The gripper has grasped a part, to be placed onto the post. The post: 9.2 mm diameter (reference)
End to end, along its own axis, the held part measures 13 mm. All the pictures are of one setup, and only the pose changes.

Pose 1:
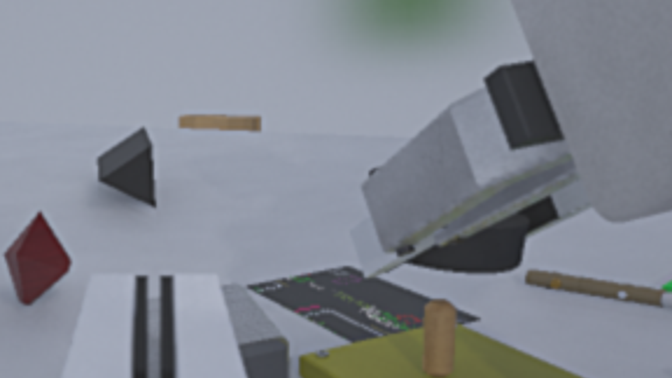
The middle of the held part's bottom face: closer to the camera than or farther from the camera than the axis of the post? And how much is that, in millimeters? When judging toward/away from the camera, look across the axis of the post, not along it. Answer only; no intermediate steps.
Farther, 3 mm
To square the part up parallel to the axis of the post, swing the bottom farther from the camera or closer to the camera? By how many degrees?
Farther, 3 deg

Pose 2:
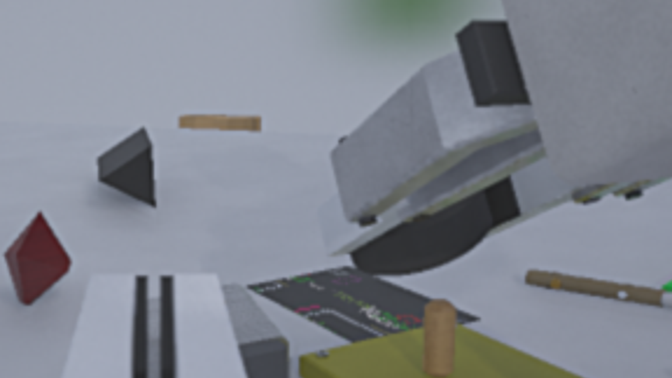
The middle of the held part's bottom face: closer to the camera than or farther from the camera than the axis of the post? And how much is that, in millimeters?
Farther, 3 mm
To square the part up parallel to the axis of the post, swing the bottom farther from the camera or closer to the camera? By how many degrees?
Closer, 12 deg

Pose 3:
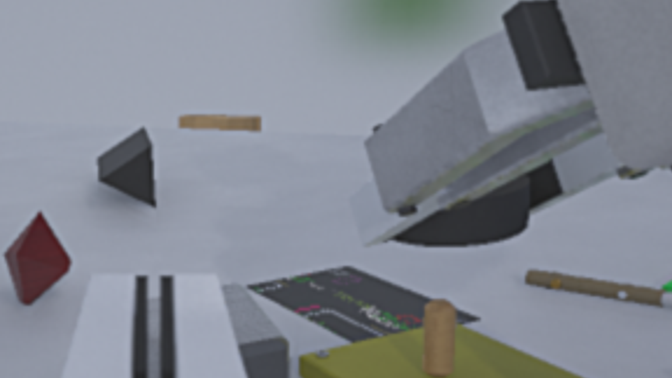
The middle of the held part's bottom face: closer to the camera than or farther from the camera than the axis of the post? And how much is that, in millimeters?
Closer, 2 mm
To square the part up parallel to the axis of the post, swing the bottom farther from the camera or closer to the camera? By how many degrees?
Closer, 2 deg
